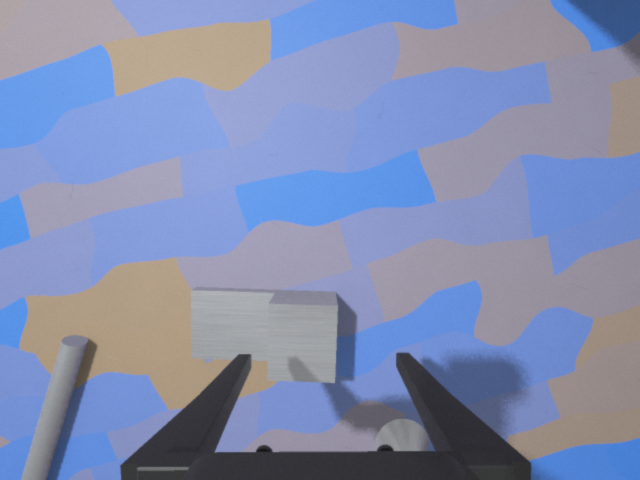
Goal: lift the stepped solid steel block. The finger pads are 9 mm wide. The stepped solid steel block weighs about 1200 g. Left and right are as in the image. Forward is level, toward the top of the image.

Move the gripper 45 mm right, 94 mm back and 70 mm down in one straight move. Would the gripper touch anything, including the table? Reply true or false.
false

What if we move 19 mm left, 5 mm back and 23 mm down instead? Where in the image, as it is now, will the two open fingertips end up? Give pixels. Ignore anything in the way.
(229, 350) and (356, 349)

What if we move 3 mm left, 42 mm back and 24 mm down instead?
(256, 404) and (380, 403)

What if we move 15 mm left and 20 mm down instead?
(235, 344) and (364, 343)

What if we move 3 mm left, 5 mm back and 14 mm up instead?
(238, 383) and (395, 382)

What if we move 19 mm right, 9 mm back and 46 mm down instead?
(293, 341) and (406, 340)

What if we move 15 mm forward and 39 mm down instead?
(264, 310) and (382, 309)

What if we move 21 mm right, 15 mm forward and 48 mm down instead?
(296, 307) and (409, 306)

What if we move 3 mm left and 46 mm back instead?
(247, 437) and (388, 436)
